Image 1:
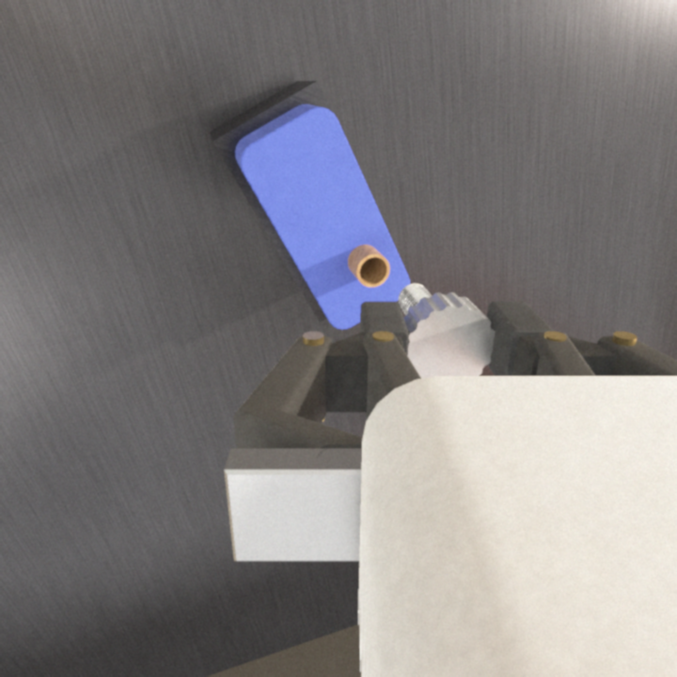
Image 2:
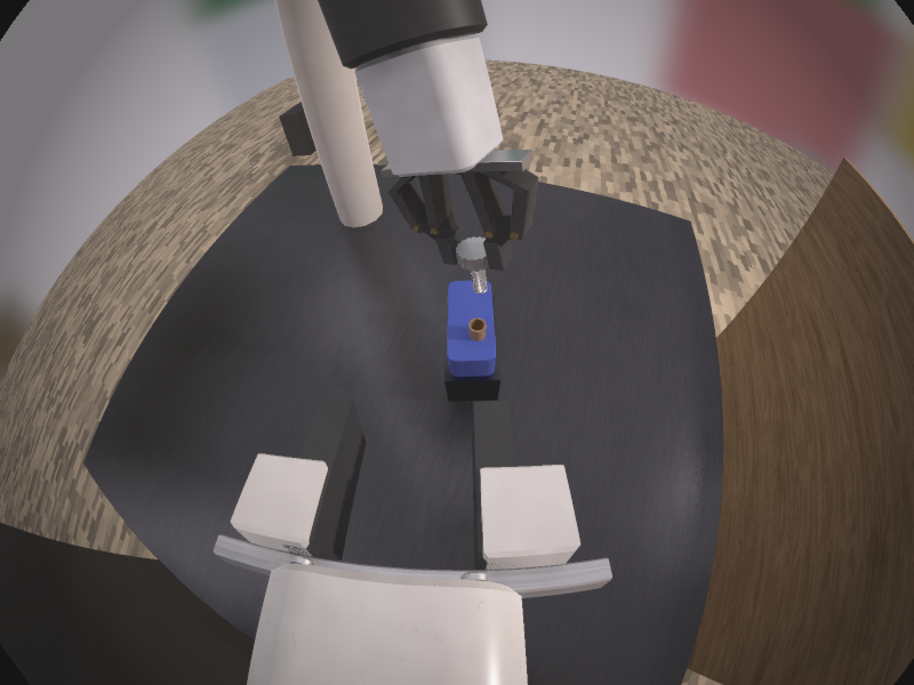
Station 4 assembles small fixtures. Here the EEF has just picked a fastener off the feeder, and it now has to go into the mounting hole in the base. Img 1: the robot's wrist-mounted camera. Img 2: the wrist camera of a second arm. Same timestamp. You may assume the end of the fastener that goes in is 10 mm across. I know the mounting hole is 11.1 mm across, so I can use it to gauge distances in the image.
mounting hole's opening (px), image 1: (373, 271)
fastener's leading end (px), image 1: (412, 297)
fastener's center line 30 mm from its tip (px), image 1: (441, 337)
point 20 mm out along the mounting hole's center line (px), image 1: (390, 289)
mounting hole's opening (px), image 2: (477, 324)
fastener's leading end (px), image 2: (480, 289)
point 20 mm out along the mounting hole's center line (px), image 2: (477, 309)
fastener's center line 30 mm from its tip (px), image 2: (475, 256)
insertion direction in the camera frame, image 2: [0.04, 0.53, 0.85]
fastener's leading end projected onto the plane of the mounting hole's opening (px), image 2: (480, 321)
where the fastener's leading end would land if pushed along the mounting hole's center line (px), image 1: (375, 260)
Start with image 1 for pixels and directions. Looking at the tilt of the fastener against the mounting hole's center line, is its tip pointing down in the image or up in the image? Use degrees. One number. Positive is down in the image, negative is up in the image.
1
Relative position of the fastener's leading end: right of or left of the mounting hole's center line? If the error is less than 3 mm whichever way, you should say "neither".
neither
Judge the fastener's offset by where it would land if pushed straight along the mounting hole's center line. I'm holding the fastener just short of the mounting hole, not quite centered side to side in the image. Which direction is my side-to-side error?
Rightward.
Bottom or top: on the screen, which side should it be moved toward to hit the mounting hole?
bottom
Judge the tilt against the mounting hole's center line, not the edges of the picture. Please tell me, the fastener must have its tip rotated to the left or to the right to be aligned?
To the left.
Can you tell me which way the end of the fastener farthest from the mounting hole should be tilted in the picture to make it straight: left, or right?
Right
